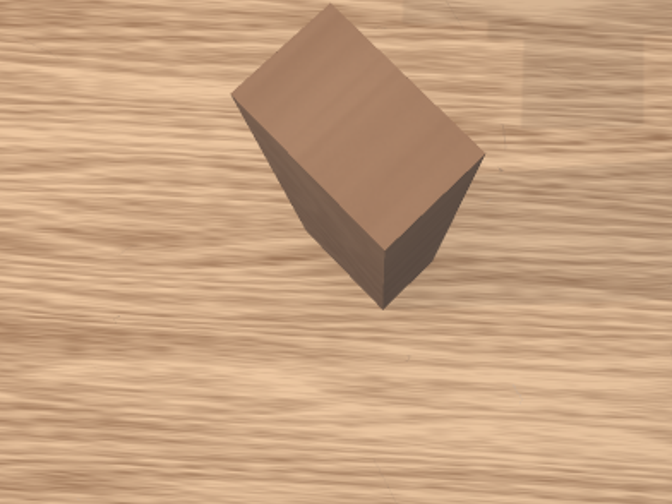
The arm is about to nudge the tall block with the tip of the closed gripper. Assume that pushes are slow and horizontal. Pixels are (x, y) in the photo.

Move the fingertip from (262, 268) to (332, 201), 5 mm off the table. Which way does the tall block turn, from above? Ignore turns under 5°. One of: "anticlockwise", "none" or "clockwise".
clockwise
